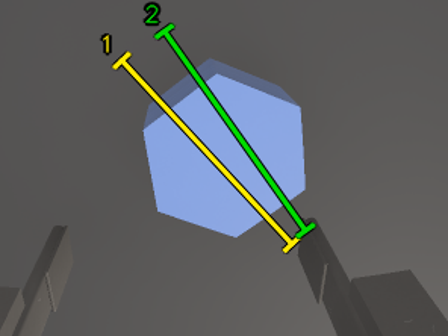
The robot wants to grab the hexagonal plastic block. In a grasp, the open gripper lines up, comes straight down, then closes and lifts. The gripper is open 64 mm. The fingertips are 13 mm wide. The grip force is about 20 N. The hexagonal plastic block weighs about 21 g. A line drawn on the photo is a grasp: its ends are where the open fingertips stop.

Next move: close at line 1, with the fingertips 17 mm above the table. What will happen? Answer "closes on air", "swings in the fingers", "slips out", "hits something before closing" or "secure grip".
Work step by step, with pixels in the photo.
Open fingertips: (121, 60) and (291, 243)
Way in: clear.
The fingers overlap it by 5 mm from their tips.
Width at the pads: 35 mm
Once gripped, the pads press on it head-on.
Weight: about 21 g
Center of mass: (223, 145), 3 mm horizontally from the middle of where it's gripped
The pads can hold that.
Answer: secure grip
